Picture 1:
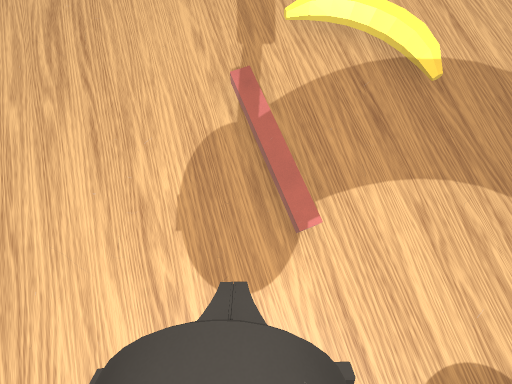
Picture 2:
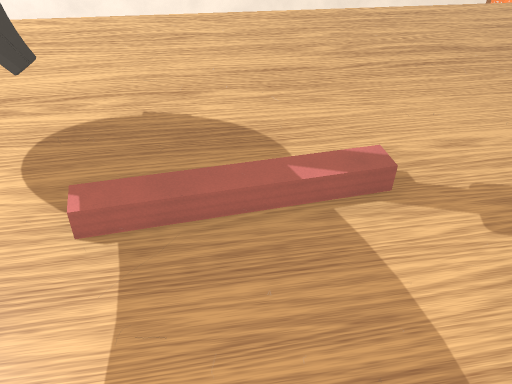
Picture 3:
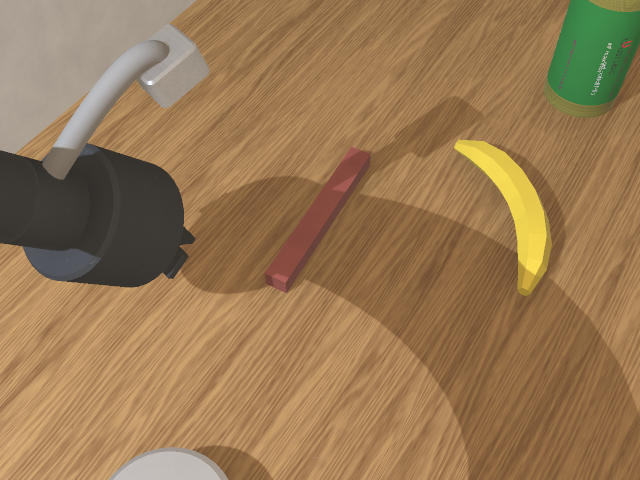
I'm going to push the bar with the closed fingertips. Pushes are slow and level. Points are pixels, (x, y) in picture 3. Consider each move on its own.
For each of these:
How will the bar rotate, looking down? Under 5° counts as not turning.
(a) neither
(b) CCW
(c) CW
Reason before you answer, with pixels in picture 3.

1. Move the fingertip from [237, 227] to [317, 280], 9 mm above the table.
Center of mass: [320, 215]
Looking along the push, its line passes 50 mm right of the center of mass.
Pushing on the right turns it counterclockwise.
Answer: b

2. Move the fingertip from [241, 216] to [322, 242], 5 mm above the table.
Center of mass: [320, 215]
Looking along the push, its line passes 23 mm right of the center of mass.
Pushing on the right turns it counterclockwise.
Answer: b

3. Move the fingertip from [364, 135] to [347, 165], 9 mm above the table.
Center of mass: [320, 215]
The line of the push goes through the center of mass.
That leaves almost no lever to turn it.
Answer: a
